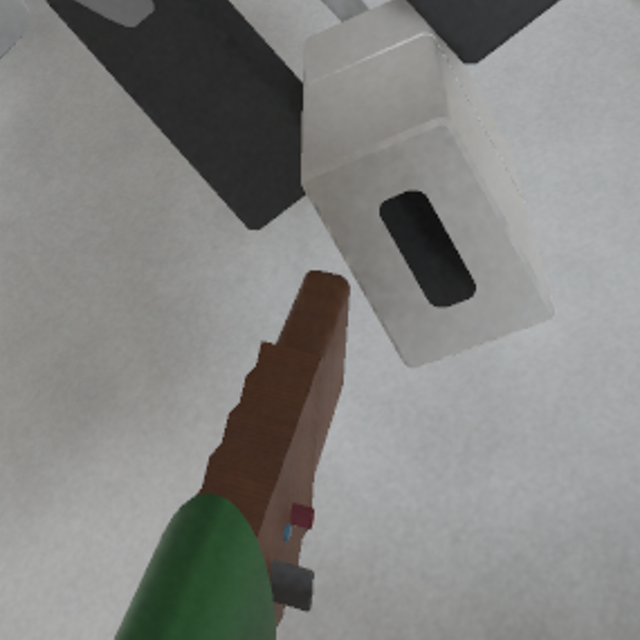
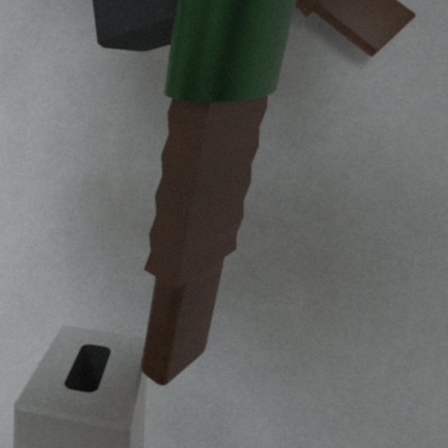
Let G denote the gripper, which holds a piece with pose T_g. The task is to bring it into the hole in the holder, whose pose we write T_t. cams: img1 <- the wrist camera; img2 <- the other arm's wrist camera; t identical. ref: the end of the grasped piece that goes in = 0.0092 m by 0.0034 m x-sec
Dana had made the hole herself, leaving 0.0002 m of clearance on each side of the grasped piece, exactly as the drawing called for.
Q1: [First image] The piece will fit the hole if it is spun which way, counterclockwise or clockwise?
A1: counterclockwise
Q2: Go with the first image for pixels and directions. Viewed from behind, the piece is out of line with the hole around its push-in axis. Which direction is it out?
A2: Clockwise
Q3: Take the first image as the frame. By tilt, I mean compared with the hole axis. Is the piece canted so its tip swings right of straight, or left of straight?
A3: Right
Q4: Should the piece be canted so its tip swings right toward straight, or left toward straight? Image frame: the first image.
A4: Left
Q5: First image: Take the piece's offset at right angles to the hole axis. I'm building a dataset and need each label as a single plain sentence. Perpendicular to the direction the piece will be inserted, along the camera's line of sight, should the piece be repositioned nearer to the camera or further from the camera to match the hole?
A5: It should be repositioned nearer to the camera.
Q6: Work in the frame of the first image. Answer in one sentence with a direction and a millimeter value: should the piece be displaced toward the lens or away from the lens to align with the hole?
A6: It should be displaced 5.6 mm toward the lens.
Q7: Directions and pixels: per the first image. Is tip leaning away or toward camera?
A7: away
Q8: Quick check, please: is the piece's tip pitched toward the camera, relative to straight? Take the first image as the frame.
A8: No
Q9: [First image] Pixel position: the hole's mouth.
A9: (427, 249)
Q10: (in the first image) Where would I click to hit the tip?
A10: (324, 328)
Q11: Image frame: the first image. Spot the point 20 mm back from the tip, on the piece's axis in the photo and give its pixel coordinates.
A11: (260, 503)
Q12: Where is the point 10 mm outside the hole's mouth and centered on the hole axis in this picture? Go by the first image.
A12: (440, 340)
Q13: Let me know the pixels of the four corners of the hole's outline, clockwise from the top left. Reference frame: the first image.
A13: (373, 204), (421, 185), (481, 294), (434, 312)
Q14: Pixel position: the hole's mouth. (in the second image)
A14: (89, 366)
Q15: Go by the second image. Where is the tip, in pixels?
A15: (173, 359)
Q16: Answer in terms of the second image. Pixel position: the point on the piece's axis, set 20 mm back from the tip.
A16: (203, 198)
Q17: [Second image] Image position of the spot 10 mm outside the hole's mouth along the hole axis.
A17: (91, 281)
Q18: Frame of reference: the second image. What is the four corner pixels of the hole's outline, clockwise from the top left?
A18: (82, 342), (112, 347), (96, 394), (61, 388)
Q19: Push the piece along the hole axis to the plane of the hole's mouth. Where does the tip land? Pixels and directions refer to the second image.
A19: (173, 369)
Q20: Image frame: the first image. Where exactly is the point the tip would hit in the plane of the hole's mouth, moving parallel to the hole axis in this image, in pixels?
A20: (324, 318)
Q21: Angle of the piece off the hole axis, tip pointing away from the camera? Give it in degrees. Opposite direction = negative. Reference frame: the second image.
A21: +12
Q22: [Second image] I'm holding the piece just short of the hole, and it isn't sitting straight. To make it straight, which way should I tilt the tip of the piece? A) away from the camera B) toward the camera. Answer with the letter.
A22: B
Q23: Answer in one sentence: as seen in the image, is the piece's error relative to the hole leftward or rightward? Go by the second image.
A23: Its error is rightward.
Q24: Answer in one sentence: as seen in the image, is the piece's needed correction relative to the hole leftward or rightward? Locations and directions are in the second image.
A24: Its needed correction is leftward.
